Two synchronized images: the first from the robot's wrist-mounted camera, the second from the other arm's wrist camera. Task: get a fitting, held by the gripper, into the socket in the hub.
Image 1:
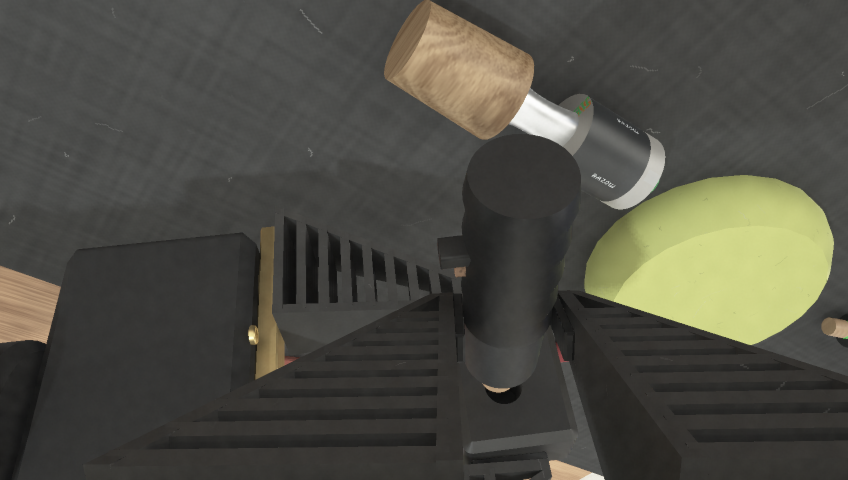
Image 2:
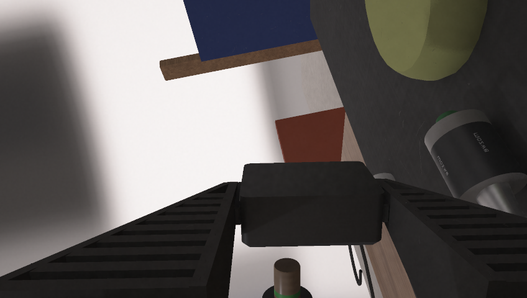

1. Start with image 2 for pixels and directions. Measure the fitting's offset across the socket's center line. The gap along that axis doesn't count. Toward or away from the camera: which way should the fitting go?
Away from the camera

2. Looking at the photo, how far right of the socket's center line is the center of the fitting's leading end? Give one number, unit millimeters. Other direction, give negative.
-1.6

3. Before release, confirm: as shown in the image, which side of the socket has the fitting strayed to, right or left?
Left
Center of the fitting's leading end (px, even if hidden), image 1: (497, 376)
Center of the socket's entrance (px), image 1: (503, 386)
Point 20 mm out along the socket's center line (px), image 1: (508, 350)
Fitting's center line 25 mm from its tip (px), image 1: (504, 324)
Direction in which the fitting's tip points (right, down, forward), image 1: [0.04, 0.58, 0.81]
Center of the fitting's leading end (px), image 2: (286, 264)
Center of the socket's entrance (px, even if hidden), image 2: (292, 229)
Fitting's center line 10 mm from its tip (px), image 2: (287, 293)
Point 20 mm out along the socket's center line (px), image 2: (292, 286)
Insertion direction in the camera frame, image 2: [-0.03, -0.96, -0.28]
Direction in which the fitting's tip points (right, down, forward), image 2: [-0.03, -0.96, -0.28]
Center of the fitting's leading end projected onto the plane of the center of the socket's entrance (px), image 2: (286, 233)
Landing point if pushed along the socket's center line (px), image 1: (495, 394)

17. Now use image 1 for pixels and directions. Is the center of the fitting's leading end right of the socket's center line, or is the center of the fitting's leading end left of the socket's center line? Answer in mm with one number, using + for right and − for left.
-1.7

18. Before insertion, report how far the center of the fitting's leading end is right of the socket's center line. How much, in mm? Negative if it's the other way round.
-1.7
